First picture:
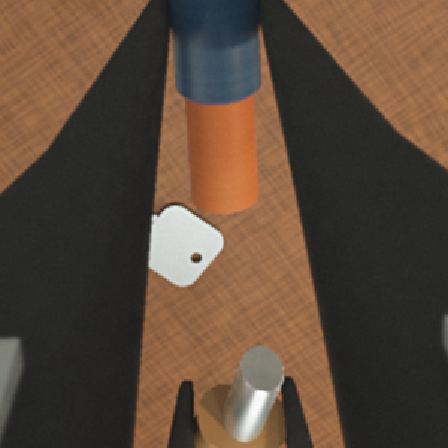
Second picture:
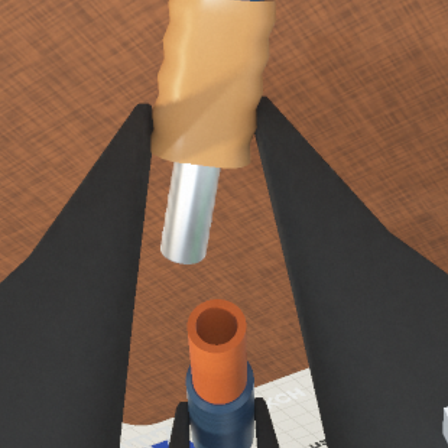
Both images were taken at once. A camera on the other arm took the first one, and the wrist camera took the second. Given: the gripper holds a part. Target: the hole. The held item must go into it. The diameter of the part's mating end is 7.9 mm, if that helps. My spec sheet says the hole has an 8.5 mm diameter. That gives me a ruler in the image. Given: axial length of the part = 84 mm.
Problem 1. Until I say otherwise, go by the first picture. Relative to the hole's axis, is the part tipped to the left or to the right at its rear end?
left
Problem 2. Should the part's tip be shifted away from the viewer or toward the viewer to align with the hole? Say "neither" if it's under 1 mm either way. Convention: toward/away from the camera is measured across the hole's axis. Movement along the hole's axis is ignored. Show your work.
The first picture: leading end at (262,368), hole at (224,194)
The second picture: leading end at (182,252), hole at (216,325)
Let g be the gap along the axis, d the offset away from the first picture's camera, and s the offset to the right in the first picture
s ≈ 5.1 mm
In the first picture it looks 29.0 mm out along the axis: 0.86 g - 0.5 d + 0.01 s = 29.0
In the second picture it looks 11.9 mm out along the axis: 0.53 g + 0.85 d - 0.01 s = 11.9
Solving: g = 30.7 mm, d = -5.1 mm
=> away
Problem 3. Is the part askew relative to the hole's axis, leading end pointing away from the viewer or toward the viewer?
toward
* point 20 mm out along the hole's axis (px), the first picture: (230,296)
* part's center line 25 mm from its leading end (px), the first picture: (237,433)
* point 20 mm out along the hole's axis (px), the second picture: (213,263)
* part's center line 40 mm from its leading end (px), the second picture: (219,27)
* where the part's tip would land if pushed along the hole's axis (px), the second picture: (192,350)
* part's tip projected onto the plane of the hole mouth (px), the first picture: (255,209)
